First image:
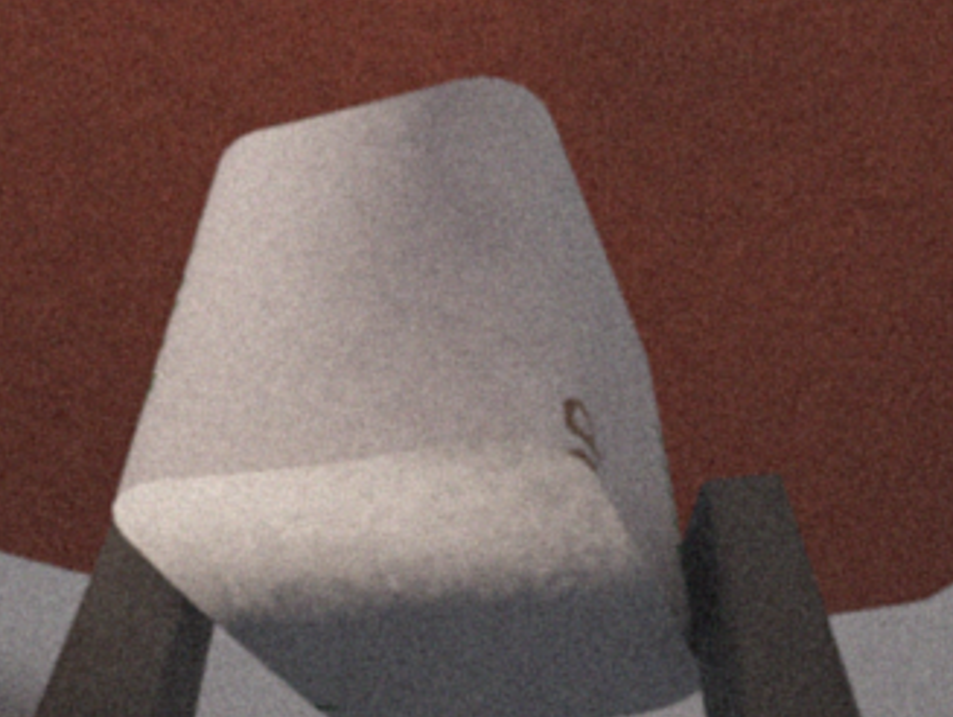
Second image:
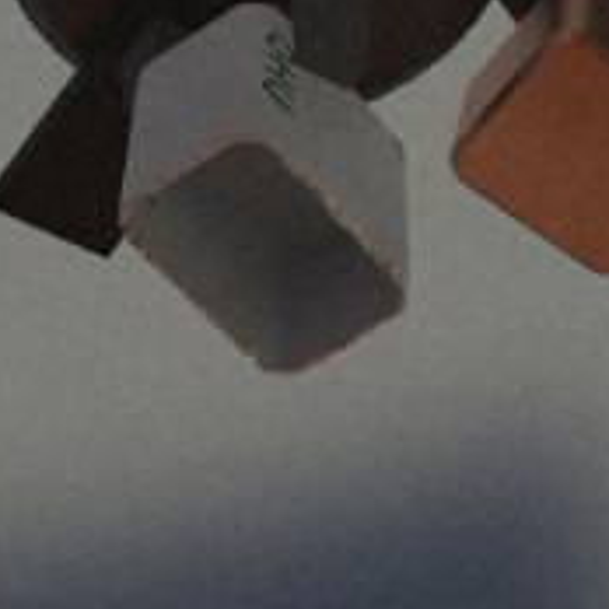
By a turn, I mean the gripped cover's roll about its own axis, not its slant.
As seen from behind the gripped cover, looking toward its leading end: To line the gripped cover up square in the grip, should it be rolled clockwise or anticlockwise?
Clockwise

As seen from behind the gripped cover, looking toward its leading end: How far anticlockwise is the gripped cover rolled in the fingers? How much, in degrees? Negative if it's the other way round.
20

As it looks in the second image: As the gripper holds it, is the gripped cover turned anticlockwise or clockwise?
Clockwise
